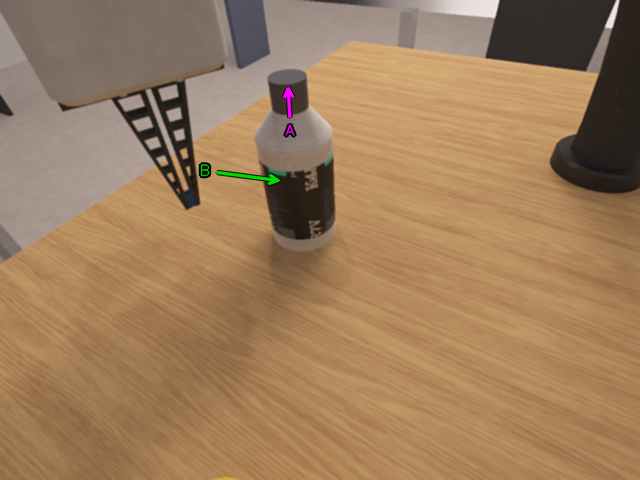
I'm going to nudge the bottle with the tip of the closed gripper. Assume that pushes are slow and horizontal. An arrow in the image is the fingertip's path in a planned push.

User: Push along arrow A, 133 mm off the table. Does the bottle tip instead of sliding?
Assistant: Yes

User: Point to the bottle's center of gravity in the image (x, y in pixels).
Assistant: [298, 177]
